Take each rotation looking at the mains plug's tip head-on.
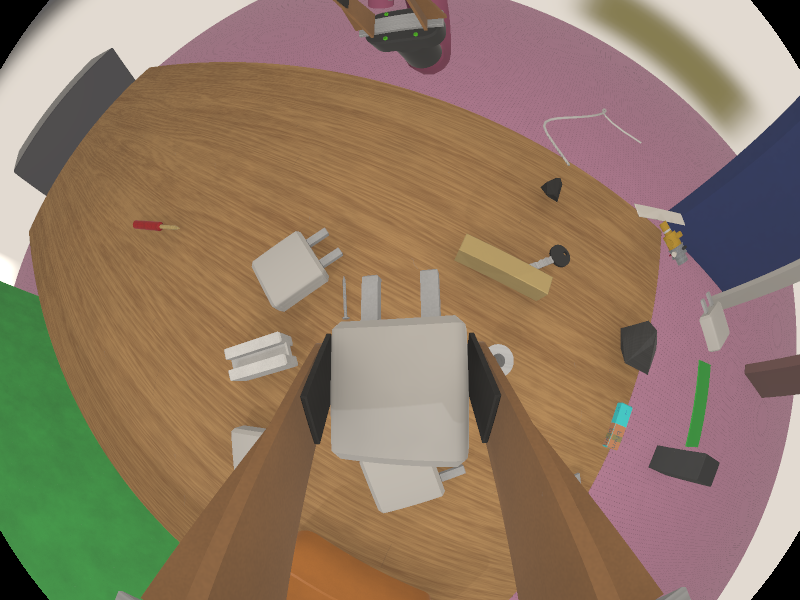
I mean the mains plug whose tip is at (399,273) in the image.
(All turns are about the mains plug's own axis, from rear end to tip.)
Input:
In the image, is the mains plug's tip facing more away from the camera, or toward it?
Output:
Away
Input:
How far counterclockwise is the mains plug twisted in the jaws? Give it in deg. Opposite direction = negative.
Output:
-15
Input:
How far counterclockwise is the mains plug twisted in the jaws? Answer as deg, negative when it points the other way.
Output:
-15
